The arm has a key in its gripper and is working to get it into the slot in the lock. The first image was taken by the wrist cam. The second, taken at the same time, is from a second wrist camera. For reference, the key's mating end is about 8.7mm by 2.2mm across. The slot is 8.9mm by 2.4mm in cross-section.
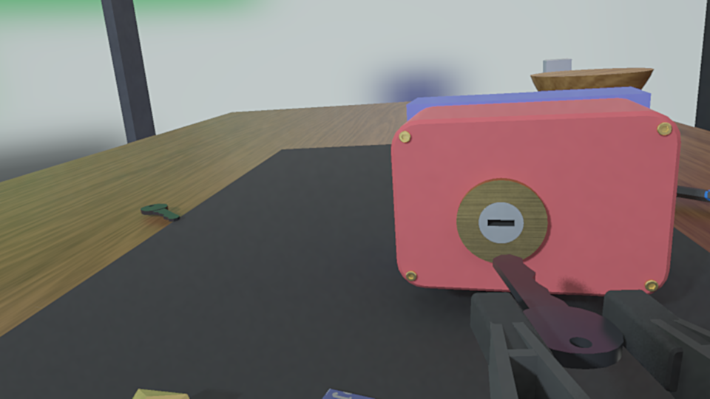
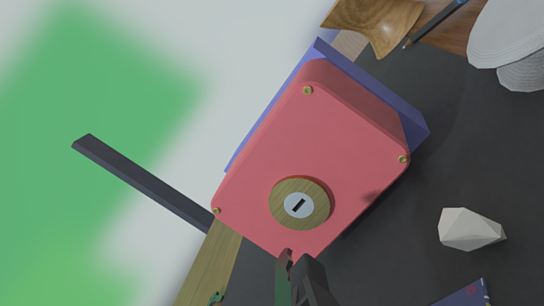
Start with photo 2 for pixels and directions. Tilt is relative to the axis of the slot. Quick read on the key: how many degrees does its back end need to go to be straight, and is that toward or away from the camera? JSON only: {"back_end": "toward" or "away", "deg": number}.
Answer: {"back_end": "away", "deg": 15}
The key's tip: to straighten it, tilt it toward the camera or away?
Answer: Toward, by 15°.
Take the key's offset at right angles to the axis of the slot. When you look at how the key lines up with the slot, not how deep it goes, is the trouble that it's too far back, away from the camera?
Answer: No
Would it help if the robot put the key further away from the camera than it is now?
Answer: Yes
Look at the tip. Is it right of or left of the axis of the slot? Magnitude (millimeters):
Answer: Left, 1.6 mm
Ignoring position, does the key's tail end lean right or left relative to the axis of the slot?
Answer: Right
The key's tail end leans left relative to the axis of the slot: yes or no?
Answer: No
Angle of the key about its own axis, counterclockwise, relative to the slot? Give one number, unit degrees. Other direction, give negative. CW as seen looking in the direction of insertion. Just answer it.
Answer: -3
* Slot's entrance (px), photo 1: [500, 222]
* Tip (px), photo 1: [505, 258]
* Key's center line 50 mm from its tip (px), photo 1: [586, 357]
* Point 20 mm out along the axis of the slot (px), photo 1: [500, 243]
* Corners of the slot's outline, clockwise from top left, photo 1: [487, 219], [514, 219], [514, 226], [487, 226]
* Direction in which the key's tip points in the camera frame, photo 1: [-0.02, -0.25, 0.97]
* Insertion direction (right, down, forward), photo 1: [0.26, -0.27, 0.93]
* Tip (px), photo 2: [284, 252]
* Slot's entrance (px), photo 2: [298, 205]
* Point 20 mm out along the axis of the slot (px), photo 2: [293, 230]
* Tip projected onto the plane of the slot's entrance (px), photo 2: [296, 201]
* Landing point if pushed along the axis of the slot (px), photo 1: [504, 216]
